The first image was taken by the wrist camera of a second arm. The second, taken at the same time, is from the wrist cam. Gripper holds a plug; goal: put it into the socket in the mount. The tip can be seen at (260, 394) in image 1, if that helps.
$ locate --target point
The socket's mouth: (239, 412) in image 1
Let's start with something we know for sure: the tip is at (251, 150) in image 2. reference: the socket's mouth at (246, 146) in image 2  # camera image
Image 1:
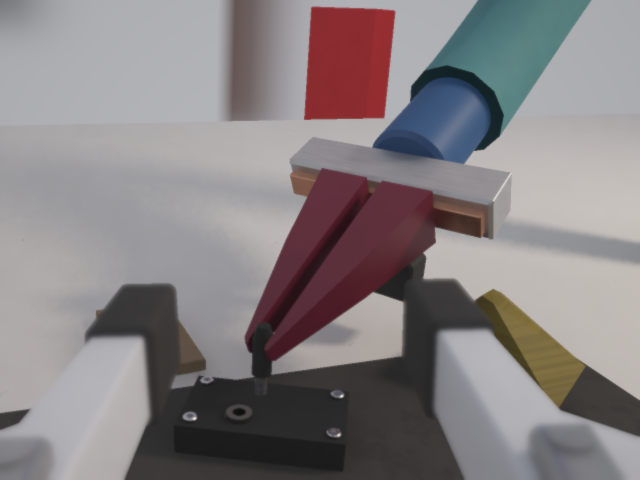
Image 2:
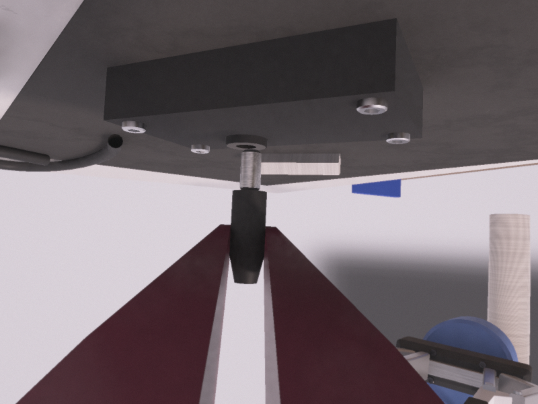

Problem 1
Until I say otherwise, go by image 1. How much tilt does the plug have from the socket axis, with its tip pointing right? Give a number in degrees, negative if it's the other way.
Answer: 0
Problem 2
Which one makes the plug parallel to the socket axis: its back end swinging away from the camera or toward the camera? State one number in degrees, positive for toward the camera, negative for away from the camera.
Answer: 0
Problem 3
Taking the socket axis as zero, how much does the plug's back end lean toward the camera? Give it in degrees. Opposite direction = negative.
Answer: 0
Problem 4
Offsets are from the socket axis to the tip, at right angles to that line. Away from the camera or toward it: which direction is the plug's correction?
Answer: Toward the camera.
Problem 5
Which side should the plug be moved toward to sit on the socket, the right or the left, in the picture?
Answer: left
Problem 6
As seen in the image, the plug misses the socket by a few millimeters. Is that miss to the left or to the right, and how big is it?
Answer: To the right, 9.3 mm
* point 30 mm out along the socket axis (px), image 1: (241, 352)
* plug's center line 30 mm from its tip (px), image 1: (263, 335)
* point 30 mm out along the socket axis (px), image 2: (241, 247)
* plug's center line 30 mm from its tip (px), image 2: (246, 263)
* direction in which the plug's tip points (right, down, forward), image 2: [0.04, -1.00, 0.07]
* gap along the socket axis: 3.5 mm
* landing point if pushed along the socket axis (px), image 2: (252, 137)
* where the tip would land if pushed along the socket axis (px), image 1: (260, 400)
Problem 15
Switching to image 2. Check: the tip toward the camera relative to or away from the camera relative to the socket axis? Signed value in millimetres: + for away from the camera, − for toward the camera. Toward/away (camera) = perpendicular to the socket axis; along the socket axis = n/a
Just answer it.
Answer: -13.1
